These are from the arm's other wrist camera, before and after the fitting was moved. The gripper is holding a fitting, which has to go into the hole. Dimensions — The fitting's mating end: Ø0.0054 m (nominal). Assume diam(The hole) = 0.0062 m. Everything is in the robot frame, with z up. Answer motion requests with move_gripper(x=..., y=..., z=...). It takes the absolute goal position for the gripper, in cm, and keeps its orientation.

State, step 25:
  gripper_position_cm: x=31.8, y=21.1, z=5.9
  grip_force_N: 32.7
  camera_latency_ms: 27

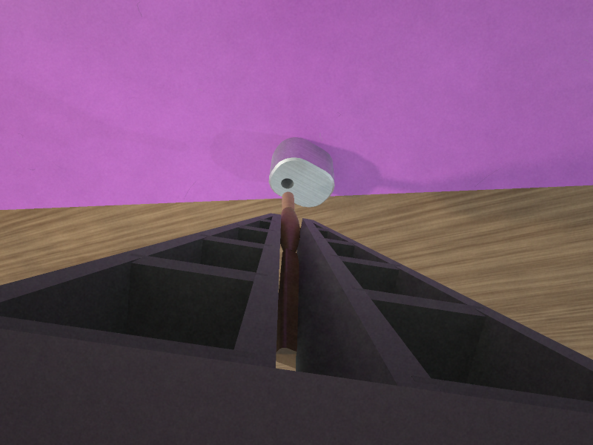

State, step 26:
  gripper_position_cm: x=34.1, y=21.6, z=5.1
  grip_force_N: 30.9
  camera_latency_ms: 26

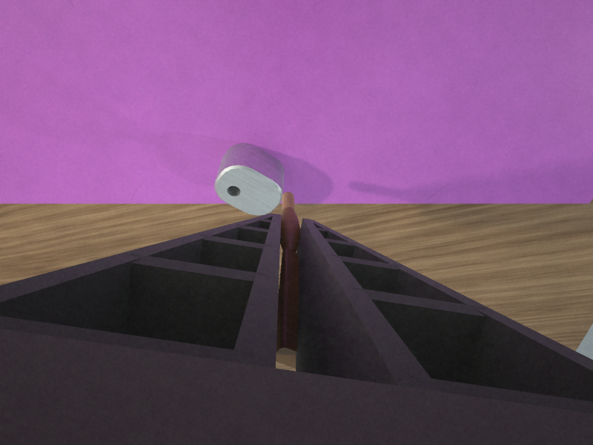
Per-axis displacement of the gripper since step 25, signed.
x=2.3, y=0.5, z=-0.8

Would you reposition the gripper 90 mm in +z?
move_gripper(x=34.1, y=21.6, z=14.1)
